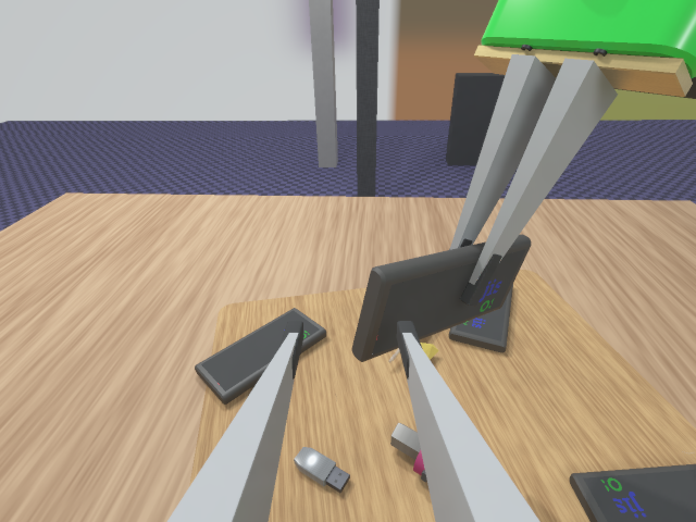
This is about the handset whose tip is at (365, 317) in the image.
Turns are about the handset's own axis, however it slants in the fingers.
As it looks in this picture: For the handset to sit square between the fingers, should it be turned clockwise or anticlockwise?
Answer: Anticlockwise
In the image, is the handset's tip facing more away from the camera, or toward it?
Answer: Toward
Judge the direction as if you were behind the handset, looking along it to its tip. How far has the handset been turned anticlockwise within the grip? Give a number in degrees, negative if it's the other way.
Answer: 5
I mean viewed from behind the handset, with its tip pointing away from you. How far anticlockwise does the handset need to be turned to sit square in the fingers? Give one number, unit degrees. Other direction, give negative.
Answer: -5
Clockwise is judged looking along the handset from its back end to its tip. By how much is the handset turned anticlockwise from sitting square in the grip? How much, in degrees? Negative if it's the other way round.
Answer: 5
